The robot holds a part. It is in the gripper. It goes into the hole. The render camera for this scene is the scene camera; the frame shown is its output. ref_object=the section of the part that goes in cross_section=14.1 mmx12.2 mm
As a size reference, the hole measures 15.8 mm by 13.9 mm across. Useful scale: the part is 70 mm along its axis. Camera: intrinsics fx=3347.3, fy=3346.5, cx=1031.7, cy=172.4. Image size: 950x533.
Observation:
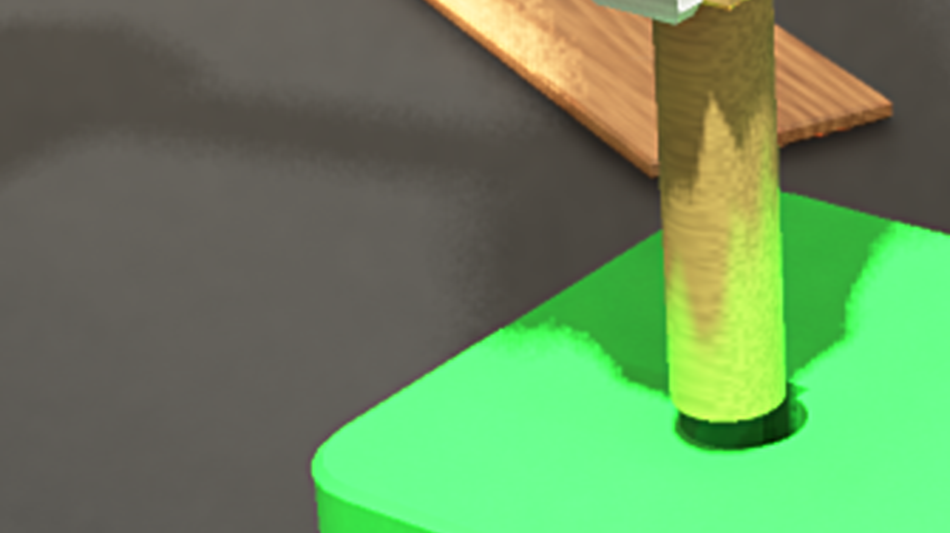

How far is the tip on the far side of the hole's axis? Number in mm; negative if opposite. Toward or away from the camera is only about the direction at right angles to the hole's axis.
-3.3
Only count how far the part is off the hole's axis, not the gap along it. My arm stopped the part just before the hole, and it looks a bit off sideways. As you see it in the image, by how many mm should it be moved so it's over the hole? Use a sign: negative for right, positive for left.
-1.6 mm
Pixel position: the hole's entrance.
(743, 417)
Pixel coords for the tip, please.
(727, 392)
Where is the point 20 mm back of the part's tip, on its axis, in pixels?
(721, 223)
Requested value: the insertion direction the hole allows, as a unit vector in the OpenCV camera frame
[0.00, 0.90, 0.43]
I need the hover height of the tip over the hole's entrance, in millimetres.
4.9
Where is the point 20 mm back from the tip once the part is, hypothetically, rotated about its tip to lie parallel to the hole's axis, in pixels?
(721, 222)
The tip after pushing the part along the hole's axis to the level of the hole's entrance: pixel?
(729, 432)
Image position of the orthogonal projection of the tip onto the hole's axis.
(742, 376)
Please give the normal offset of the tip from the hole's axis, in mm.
3.6
